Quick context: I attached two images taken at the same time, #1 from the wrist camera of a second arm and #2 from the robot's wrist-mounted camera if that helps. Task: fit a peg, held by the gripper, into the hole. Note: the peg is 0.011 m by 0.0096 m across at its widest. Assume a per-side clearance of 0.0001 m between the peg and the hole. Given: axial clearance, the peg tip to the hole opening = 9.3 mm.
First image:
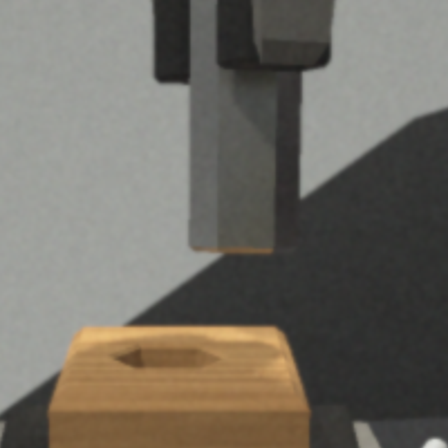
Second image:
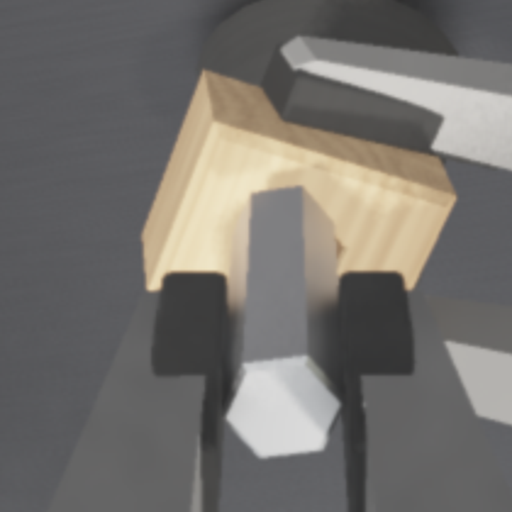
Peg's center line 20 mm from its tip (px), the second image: (283, 316)
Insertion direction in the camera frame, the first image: [0.00, 0.95, 0.30]
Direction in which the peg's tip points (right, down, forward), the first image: [-0.01, 0.98, 0.18]
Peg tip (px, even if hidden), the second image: (283, 227)
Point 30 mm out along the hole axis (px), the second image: (334, 406)
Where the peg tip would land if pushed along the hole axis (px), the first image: (242, 342)
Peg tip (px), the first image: (243, 252)
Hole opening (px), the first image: (168, 355)
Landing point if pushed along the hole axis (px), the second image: (273, 188)
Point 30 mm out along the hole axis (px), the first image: (167, 37)
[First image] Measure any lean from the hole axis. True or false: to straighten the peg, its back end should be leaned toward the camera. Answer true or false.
true
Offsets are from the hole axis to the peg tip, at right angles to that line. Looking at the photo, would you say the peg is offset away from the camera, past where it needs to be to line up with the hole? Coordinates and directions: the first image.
Yes
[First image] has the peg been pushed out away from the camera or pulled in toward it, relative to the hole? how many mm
pushed out away from the camera, 6.0 mm
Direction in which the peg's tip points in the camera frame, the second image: [-0.01, -0.49, 0.87]
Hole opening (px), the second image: (296, 257)
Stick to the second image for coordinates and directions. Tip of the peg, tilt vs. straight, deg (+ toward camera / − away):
-4°
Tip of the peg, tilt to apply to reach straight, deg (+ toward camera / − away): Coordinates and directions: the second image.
4°
